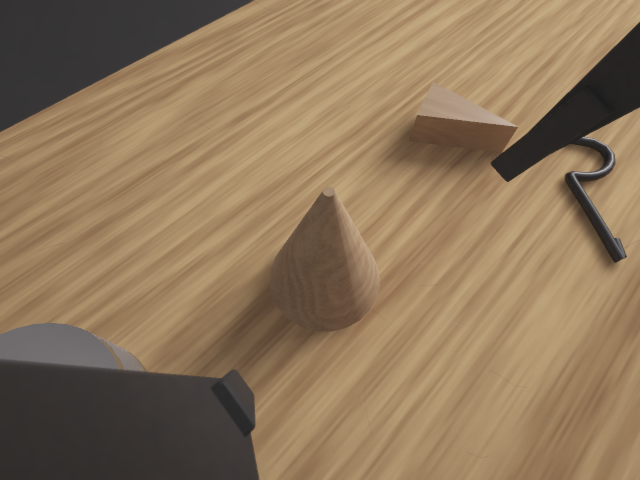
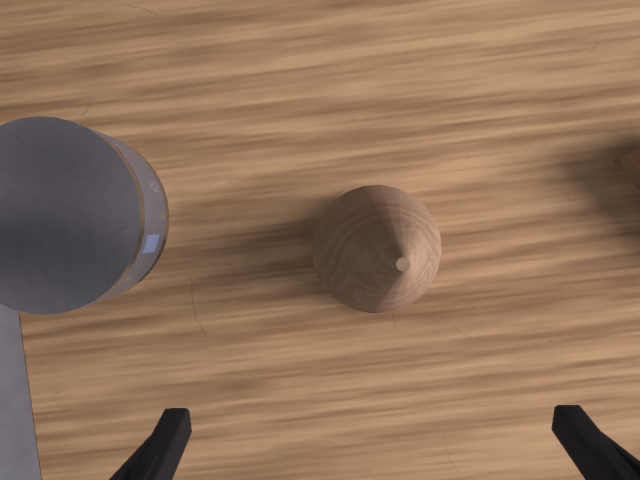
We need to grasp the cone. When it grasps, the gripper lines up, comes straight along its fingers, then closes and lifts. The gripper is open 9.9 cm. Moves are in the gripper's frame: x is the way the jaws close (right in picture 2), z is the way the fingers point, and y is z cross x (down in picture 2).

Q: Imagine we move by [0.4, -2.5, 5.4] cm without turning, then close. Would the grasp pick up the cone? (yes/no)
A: yes

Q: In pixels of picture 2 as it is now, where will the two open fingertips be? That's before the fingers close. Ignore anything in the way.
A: [236, 267] and [503, 263]

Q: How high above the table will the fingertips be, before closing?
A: 5.9 cm

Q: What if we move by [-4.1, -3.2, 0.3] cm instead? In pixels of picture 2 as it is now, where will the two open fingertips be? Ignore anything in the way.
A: [28, 312] and [402, 307]

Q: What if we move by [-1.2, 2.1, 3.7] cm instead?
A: [194, 400] and [464, 398]
